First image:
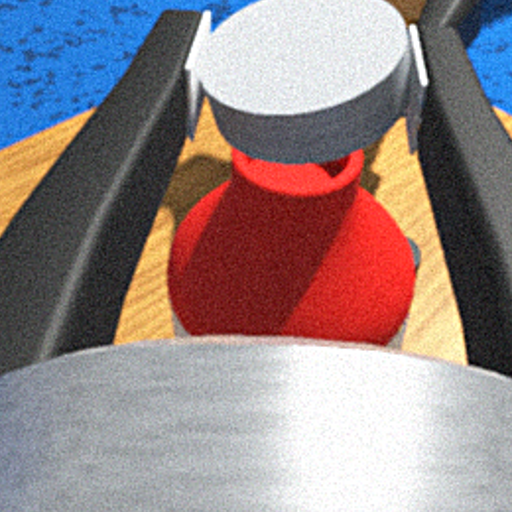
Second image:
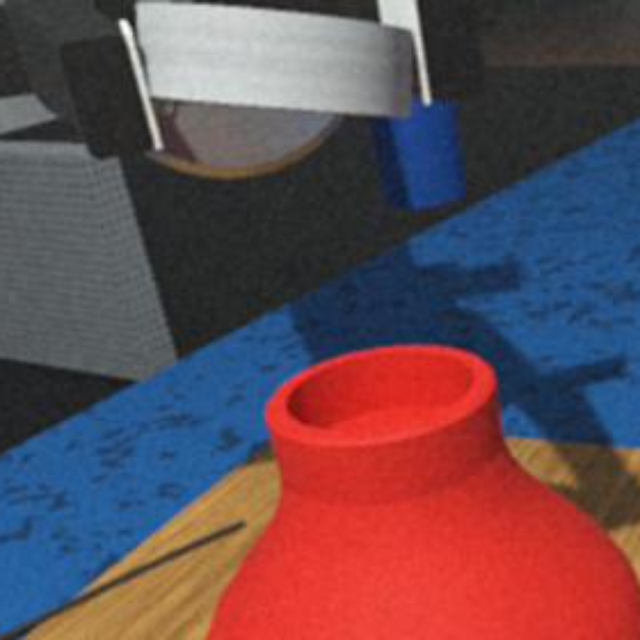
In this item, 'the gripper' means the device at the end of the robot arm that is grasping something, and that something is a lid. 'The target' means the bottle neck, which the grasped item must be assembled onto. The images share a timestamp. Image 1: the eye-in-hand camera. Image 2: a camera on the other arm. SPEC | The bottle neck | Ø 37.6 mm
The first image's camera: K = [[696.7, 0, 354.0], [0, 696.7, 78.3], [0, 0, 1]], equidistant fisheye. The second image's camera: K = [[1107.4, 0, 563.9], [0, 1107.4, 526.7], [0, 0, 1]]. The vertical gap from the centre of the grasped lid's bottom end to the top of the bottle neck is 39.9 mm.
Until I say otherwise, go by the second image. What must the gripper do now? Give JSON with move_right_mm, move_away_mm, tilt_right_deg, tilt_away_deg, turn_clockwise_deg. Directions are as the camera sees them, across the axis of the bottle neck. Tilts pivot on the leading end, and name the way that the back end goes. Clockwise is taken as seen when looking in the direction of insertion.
{"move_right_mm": 6.8, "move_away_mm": -30.4, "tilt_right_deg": -12, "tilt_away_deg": -8, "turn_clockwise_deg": 0}
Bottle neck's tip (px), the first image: (297, 150)
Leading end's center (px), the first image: (311, 94)
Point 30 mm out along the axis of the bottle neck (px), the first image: (302, 59)
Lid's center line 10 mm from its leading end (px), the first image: (303, 56)
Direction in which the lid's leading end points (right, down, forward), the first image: [0.13, 0.78, 0.62]
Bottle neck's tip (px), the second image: (380, 388)
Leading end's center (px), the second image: (279, 106)
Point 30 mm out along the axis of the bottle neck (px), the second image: (344, 203)
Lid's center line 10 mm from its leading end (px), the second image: (278, 40)
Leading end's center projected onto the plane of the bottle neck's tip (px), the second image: (328, 332)
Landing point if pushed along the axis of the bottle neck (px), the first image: (302, 227)
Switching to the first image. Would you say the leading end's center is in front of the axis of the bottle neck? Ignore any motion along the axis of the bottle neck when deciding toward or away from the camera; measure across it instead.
Yes
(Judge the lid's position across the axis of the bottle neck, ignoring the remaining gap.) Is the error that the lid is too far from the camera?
No
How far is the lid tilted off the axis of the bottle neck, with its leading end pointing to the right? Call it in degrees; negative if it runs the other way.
13
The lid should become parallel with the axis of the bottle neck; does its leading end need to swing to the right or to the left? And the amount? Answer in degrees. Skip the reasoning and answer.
13° left
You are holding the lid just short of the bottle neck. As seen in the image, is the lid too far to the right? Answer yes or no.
Yes
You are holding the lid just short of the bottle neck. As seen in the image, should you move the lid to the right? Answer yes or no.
No
